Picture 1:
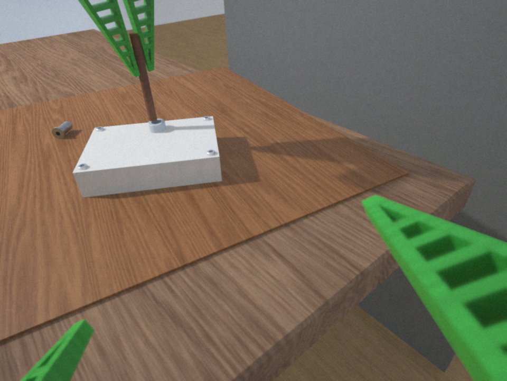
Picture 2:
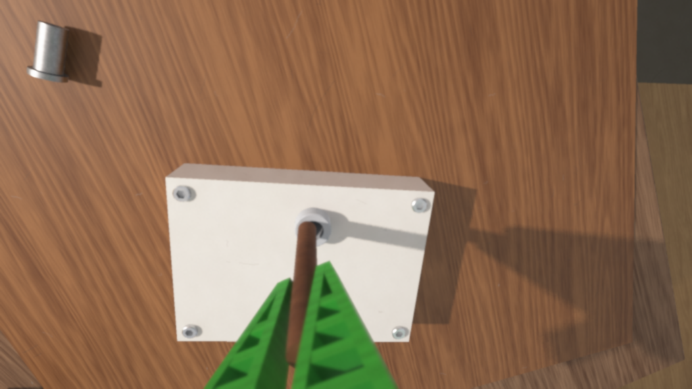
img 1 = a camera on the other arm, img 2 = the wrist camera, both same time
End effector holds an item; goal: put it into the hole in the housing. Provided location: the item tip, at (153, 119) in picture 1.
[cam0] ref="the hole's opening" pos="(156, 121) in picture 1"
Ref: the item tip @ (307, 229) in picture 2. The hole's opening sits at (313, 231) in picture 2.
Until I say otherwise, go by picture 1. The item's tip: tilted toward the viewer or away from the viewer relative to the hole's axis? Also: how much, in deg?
Toward, 2 deg

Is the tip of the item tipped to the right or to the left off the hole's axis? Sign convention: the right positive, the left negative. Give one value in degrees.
0

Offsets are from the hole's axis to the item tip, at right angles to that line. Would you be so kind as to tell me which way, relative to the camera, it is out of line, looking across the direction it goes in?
Away from the camera
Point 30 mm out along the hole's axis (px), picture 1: (148, 85)
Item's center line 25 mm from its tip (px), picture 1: (146, 88)
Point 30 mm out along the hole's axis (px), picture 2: (314, 274)
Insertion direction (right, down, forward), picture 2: [-0.10, -0.32, 0.94]
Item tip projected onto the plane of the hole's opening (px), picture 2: (307, 227)
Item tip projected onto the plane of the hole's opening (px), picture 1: (153, 121)

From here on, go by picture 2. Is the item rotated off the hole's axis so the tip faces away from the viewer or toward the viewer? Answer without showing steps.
Away

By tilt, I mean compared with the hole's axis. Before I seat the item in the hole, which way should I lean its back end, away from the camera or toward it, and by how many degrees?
Away from the camera, by 2 degrees.
